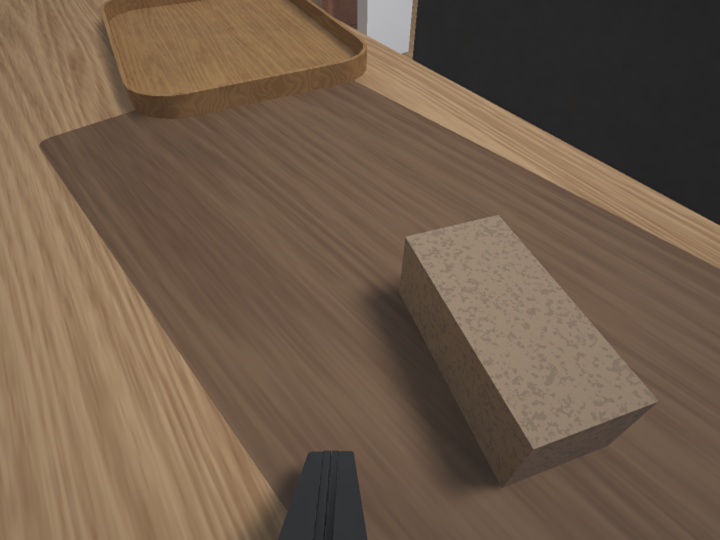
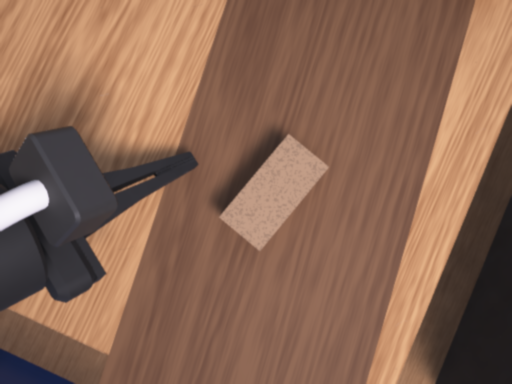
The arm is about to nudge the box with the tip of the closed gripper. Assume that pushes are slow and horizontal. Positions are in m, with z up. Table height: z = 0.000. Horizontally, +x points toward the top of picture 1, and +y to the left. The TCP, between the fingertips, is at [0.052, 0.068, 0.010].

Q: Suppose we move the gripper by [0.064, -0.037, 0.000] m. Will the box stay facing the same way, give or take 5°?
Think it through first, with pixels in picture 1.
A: The push goes from [331, 457] to [431, 293].
In picture 1, it goes mostly up.
The center of mass is at [499, 334]. Projected to the push's height, it's at [495, 343].
The push's line passes left of the center of mass.
Pushing up, left of the center of mass, turns it clockwise.
Answer: No
